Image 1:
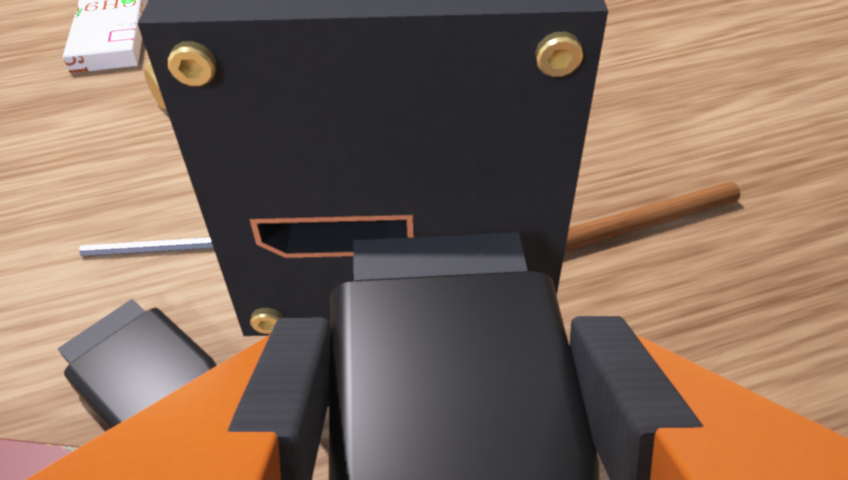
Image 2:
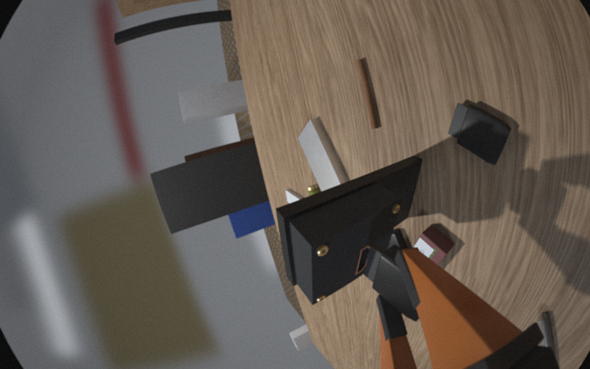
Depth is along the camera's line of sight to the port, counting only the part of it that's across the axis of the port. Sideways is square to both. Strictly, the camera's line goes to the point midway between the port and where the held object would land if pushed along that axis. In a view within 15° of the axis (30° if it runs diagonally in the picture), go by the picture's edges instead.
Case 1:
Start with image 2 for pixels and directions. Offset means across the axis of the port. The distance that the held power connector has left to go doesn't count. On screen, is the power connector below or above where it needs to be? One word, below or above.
above
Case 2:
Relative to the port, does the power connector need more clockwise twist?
No.
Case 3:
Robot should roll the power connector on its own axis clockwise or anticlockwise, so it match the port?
anticlockwise
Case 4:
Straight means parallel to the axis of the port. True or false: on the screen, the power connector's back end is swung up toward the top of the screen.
True
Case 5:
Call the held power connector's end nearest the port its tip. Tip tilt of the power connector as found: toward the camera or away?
As found, the tip is tilted 2° away from the camera.
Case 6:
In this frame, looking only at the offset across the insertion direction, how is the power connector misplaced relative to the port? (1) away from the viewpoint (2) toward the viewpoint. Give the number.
2
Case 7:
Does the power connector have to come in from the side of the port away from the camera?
No
